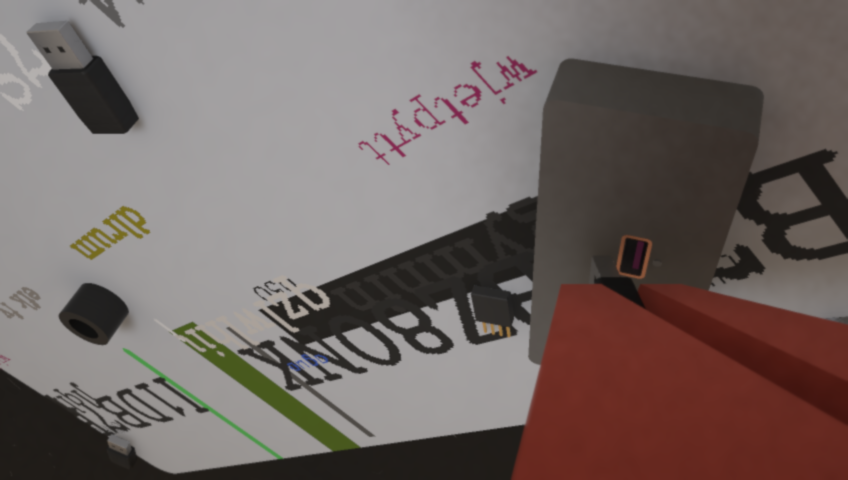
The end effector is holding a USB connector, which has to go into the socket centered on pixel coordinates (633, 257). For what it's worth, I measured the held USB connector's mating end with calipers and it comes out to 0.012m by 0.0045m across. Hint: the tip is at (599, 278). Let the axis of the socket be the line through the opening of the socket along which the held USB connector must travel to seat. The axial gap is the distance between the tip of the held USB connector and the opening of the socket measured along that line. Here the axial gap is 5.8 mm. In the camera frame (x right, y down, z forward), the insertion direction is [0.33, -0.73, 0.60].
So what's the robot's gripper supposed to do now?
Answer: Tilt the USB connector's back end 19° left and 24° farther from the camera, pivoting on its tip. Shift the USB connector 6 mm right and 3 mm closer to the camera. Then slide it straight in.
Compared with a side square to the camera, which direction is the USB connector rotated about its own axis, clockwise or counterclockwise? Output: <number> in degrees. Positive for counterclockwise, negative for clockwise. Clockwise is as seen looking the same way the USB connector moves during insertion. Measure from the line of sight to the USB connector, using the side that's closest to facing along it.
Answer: -24
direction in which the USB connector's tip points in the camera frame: [0.00, -0.45, 0.89]
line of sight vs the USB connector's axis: 32°
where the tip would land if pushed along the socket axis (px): (604, 259)
